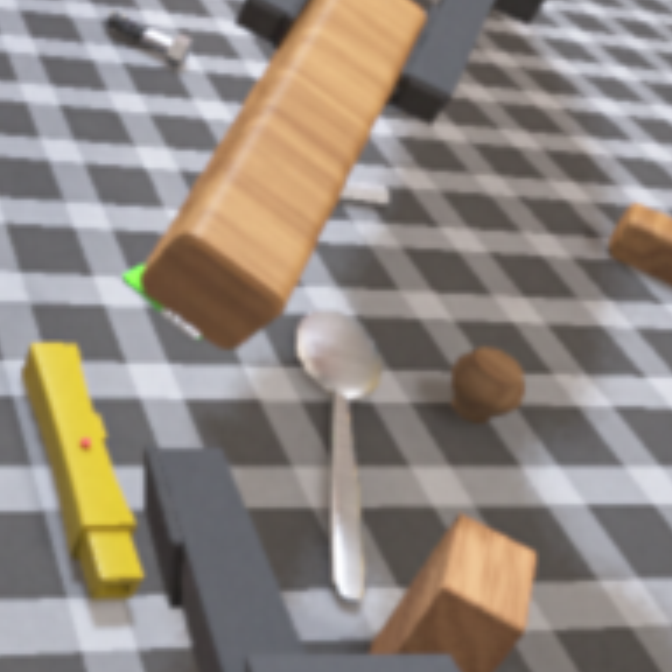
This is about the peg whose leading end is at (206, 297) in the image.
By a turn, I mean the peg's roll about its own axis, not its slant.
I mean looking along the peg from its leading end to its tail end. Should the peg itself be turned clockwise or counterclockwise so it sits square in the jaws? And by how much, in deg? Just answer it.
Counterclockwise, 10.7°
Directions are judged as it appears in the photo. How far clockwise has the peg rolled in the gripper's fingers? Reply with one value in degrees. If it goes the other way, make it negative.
10.7
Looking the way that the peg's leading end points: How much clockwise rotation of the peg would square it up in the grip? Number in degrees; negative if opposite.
10.7
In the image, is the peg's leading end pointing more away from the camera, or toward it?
Toward
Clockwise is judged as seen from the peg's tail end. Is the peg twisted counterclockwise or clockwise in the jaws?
Counterclockwise
